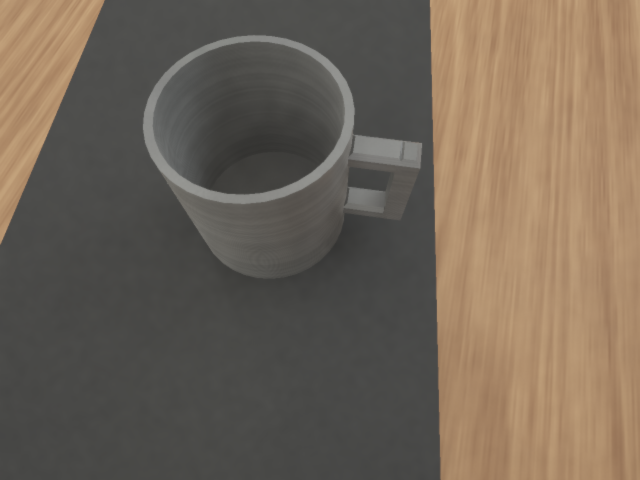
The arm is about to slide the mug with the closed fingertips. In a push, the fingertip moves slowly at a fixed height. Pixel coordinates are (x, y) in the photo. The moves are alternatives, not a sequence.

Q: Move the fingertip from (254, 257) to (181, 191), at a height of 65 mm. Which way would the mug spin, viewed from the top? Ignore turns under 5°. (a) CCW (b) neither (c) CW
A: c

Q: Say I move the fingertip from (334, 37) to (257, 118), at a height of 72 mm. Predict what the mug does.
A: It slides, and turns counterclockwise by about 10° (seen from above).

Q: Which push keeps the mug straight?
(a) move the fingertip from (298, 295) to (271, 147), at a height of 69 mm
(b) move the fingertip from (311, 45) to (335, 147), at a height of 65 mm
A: (a)
